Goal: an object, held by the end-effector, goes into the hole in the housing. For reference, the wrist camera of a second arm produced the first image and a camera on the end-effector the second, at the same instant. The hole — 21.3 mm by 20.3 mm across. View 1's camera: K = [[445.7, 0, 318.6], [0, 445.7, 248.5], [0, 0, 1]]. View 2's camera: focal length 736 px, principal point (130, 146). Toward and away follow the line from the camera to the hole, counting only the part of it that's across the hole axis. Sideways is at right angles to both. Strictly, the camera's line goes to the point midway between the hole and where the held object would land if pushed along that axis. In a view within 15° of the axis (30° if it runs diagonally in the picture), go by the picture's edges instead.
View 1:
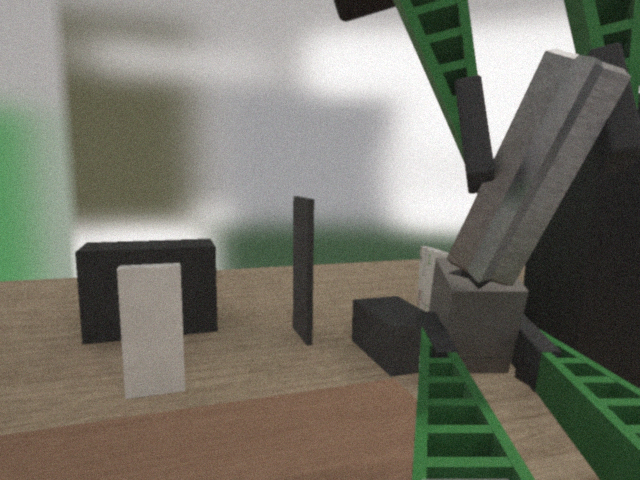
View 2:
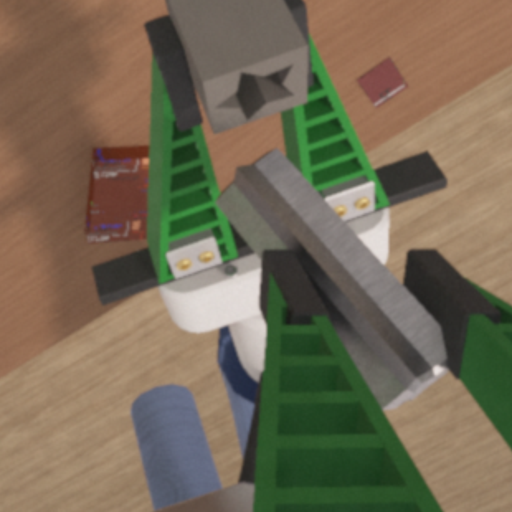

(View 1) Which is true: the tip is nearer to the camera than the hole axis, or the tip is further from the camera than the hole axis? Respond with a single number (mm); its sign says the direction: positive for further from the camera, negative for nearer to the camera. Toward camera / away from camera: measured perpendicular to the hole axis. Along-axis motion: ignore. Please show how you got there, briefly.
View 1: tip at (477, 271), hole at (479, 273)
View 2: tip at (247, 175), hole at (258, 92)
Let g be the gap along the axis, d the offset away from view 1's camera, and s the offset to the right in view 1
s ≈ -0.7 mm
In view 1 it looks 0.5 mm out along the axis: 0.88 g + 0.47 d = 0.5
In view 2 it looks 17.8 mm out along the axis: 0.85 g - 0.45 d + 0.28 s = 17.8
Solving: g = 10.9 mm, d = -19.4 mm
Answer: -19.4

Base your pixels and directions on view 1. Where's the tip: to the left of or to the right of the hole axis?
Left

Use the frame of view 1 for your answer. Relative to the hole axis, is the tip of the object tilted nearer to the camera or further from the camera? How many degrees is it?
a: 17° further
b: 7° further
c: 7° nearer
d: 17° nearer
c

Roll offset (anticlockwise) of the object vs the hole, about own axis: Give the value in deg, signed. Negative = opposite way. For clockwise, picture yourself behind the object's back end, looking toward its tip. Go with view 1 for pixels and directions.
-1

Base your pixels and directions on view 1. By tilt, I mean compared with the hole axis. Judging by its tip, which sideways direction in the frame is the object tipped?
Left
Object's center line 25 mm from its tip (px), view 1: (515, 196)
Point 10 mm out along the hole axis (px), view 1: (483, 247)
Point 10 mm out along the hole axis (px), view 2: (273, 126)
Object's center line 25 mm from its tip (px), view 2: (311, 250)
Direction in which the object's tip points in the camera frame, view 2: [-0.52, -0.68, 0.52]
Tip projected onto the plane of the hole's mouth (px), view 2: (232, 140)
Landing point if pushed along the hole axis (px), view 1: (471, 301)

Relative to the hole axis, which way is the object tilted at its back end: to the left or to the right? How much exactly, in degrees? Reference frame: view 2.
16° right

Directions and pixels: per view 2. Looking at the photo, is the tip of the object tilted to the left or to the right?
To the left.
